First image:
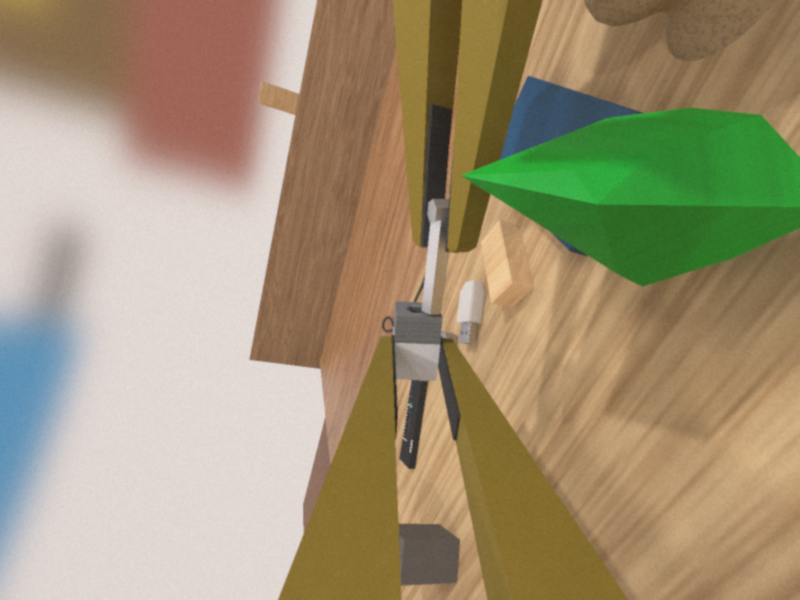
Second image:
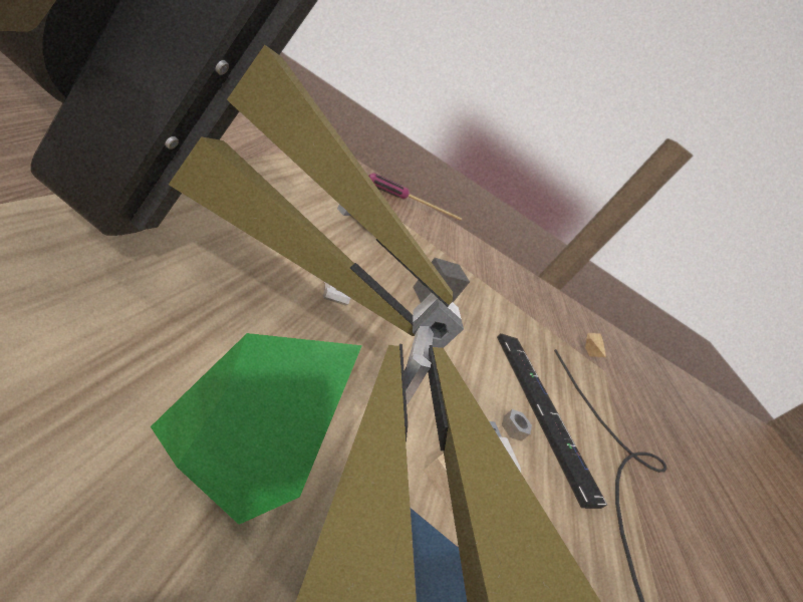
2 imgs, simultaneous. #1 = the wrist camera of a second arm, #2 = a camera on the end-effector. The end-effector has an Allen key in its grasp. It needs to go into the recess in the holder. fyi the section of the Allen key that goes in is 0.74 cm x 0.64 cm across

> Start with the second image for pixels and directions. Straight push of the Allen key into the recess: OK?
No. Swing the Allen key's back end 5° right and 6° away from the camera, pivoting on its tip. Turn it 15° clockwise, as seen from its back end. Shift the Allen key 0.0056 m right. Then guide it straight in.
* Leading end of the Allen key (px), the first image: (431, 310)
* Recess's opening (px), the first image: (418, 309)
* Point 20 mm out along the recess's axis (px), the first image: (422, 252)
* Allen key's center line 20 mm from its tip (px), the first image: (438, 255)
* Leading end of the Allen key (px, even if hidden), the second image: (424, 333)
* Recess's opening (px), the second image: (438, 330)
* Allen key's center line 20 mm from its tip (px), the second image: (420, 352)
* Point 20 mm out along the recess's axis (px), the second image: (441, 354)
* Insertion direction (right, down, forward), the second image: [0.01, -0.36, 0.93]
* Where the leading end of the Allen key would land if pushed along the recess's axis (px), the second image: (424, 332)
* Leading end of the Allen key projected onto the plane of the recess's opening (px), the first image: (431, 313)
